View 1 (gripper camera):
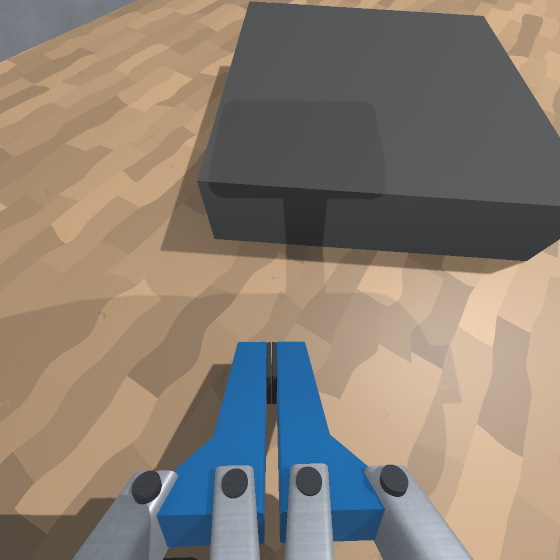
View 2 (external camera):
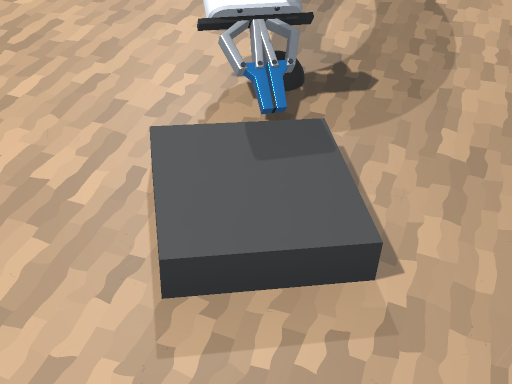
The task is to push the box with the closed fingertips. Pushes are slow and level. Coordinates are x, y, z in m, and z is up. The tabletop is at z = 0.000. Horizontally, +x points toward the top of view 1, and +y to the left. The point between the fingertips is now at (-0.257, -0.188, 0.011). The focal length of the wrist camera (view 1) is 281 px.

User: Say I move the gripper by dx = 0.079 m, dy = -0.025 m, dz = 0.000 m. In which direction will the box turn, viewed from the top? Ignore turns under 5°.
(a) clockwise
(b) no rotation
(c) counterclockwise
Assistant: b
